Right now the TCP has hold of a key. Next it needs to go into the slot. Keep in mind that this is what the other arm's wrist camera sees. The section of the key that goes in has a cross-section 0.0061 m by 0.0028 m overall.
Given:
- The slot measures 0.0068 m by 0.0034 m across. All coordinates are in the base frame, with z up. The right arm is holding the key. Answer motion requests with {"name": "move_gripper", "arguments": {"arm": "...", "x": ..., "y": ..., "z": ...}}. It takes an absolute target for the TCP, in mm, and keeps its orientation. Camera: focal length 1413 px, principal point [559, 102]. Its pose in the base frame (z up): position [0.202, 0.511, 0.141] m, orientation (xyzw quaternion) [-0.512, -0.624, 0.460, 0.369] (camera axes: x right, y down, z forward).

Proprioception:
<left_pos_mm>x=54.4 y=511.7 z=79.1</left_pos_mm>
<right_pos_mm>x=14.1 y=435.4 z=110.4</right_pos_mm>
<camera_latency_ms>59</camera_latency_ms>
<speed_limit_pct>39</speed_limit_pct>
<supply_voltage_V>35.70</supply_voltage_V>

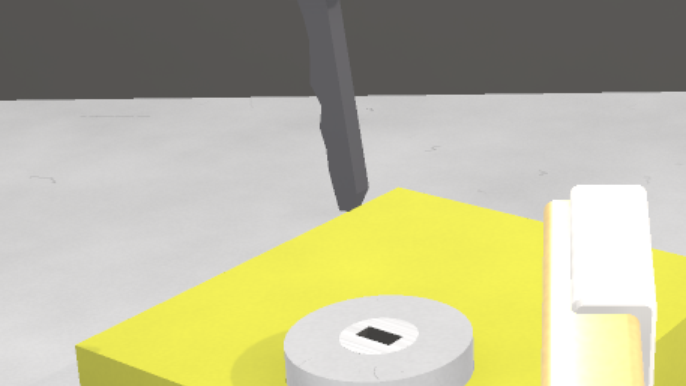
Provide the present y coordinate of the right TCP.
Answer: 435.4
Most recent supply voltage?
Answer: 35.70 V
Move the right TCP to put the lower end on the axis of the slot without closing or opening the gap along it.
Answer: {"name": "move_gripper", "arguments": {"arm": "right", "x": 12.9, "y": 438.4, "z": 110.4}}
